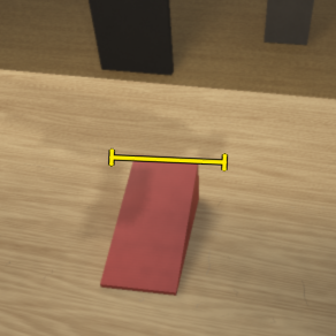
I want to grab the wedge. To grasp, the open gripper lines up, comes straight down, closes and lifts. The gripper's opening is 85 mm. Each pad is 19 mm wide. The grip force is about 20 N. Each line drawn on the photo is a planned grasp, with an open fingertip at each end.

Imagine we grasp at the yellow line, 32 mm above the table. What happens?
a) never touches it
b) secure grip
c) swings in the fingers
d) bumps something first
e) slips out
b
